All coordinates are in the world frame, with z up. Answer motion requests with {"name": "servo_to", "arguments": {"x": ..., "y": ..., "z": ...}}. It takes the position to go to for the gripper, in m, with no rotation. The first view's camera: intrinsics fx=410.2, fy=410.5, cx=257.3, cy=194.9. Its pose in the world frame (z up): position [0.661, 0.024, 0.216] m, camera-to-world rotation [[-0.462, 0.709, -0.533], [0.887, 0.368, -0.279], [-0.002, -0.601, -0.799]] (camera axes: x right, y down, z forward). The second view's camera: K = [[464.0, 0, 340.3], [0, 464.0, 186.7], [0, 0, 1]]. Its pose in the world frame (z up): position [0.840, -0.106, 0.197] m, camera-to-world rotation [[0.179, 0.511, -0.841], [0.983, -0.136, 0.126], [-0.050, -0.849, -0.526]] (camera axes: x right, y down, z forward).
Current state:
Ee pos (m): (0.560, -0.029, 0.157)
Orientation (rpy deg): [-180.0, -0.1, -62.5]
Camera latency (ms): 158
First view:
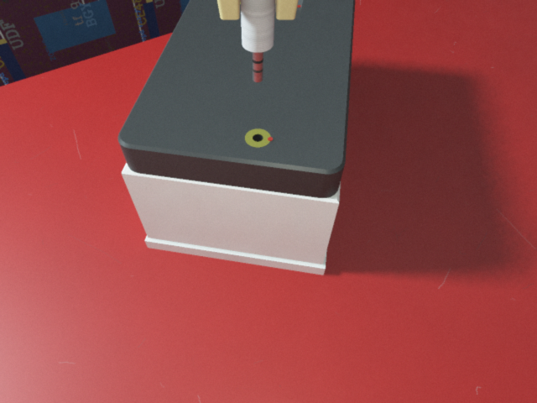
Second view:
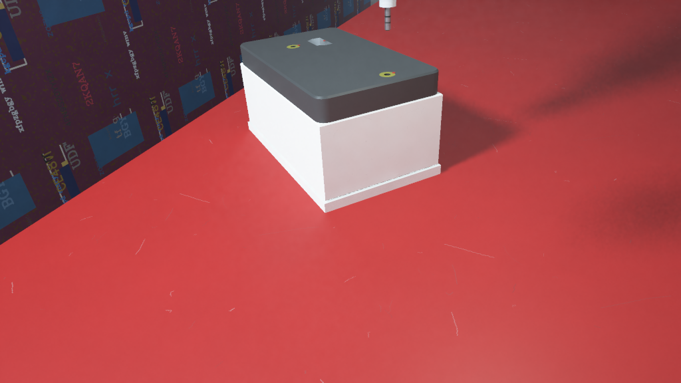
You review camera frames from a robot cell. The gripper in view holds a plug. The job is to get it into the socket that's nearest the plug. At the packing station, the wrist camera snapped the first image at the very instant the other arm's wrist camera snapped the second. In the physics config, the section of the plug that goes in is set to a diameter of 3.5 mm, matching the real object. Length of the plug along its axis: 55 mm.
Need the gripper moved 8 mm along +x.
{"name": "servo_to", "arguments": {"x": 0.568, "y": -0.029, "z": 0.157}}
